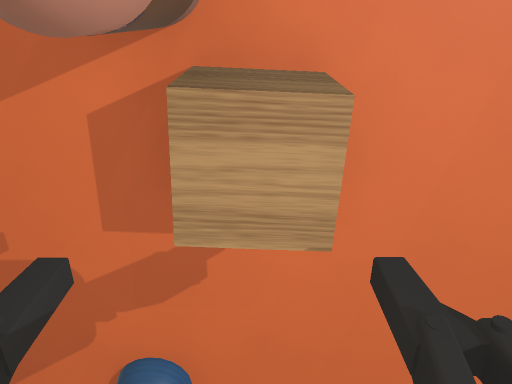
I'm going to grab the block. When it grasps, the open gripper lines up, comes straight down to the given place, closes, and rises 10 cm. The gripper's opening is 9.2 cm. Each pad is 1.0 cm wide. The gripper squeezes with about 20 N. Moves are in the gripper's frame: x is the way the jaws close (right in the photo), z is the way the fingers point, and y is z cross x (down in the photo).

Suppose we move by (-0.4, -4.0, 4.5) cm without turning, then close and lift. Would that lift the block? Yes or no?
Yes

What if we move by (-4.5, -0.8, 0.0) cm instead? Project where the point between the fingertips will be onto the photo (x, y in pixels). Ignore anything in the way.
(70, 249)

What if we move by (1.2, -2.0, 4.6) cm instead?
(259, 159)

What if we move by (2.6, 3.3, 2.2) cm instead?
(294, 306)

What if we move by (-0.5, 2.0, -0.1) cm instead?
(206, 322)

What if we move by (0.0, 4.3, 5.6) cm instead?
(233, 275)

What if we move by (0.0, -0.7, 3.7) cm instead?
(228, 197)

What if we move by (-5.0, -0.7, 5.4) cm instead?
(113, 180)
